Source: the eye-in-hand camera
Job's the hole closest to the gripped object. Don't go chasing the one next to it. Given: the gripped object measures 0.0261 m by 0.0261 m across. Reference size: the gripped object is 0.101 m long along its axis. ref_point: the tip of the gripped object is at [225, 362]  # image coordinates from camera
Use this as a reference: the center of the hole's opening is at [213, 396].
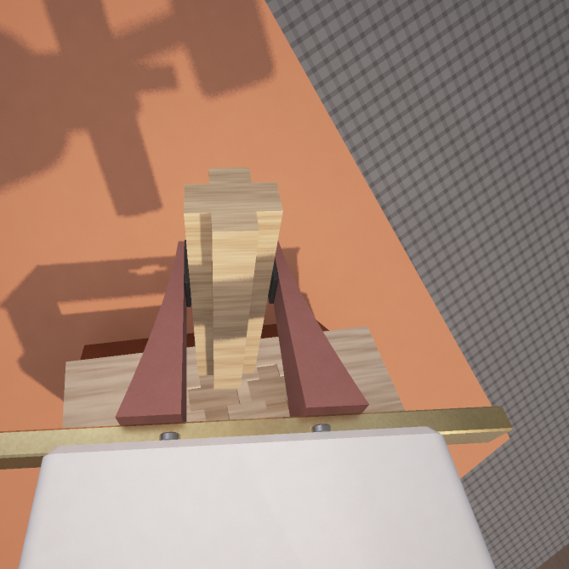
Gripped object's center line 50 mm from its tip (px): [227, 302]
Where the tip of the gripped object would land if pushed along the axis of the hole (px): [218, 387]
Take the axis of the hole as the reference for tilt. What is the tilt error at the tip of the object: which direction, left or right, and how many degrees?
Right, 6°
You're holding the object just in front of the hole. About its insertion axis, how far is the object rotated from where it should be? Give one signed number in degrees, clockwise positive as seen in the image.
+8°
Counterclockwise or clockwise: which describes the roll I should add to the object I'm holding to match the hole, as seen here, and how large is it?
Counterclockwise, 8°.
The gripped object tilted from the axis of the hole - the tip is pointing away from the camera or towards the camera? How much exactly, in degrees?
0°
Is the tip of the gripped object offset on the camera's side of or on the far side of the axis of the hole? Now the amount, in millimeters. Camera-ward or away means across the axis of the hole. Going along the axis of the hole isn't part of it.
Far side, 5.2 mm
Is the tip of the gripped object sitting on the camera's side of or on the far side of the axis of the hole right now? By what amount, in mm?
Far side, 5.2 mm
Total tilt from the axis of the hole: 6°
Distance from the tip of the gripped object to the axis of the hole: 5.2 mm
